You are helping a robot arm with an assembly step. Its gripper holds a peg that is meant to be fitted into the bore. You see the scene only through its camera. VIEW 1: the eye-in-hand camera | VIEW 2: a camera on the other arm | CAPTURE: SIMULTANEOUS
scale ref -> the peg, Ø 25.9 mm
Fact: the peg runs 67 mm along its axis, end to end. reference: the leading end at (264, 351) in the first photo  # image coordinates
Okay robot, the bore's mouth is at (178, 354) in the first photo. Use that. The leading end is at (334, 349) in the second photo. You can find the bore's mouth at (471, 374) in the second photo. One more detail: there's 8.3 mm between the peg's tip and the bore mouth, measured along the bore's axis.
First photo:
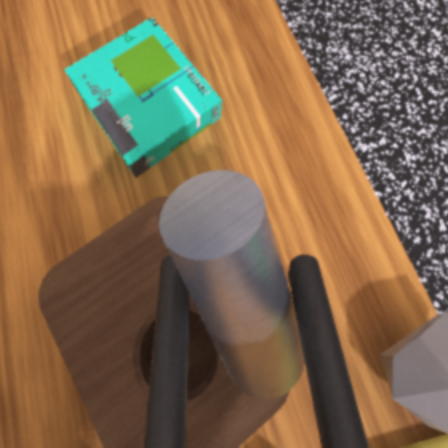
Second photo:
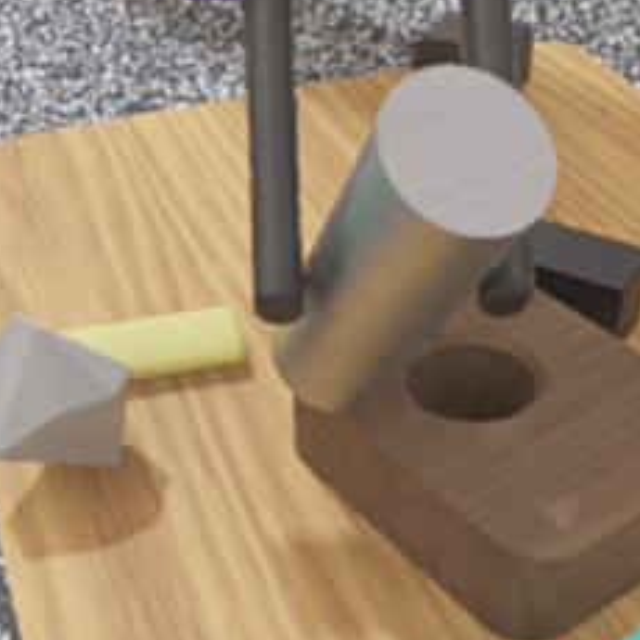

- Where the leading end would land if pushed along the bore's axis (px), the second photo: (335, 383)
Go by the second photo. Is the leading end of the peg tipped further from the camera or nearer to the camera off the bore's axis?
Further
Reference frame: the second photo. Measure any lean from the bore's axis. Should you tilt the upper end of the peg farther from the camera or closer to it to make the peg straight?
farther
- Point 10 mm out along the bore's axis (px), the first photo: (177, 357)
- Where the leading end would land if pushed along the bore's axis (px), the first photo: (261, 348)
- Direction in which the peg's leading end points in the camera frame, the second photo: [-0.27, 0.24, 0.93]
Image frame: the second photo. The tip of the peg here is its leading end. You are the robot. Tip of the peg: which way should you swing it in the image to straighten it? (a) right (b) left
a
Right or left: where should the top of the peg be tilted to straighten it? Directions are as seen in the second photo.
left
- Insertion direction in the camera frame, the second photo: [0.02, 0.70, 0.71]
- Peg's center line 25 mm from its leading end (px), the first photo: (247, 307)
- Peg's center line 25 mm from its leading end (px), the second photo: (373, 291)
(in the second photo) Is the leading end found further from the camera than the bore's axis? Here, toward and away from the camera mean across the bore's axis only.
No
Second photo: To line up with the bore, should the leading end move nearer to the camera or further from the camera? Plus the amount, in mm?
4.5 mm further
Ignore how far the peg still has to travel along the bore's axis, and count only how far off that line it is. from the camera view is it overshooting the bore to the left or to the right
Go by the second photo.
to the left
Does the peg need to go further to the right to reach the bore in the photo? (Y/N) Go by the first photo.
N
